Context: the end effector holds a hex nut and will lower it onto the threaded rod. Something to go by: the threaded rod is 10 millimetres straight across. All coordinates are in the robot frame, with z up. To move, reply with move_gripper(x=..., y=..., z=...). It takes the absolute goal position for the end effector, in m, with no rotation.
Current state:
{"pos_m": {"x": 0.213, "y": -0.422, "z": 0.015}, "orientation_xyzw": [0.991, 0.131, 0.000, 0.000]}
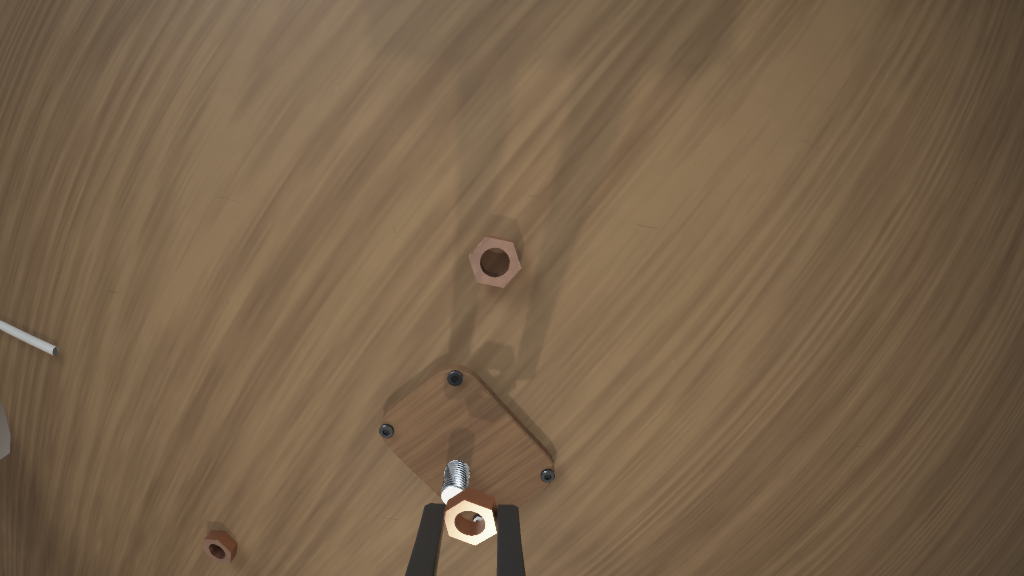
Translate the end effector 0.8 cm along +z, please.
move_gripper(x=0.213, y=-0.422, z=0.023)
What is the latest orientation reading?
[0.991, 0.131, 0.000, 0.000]
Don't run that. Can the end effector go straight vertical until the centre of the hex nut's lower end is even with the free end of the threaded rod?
move_gripper(x=0.213, y=-0.422, z=0.001)
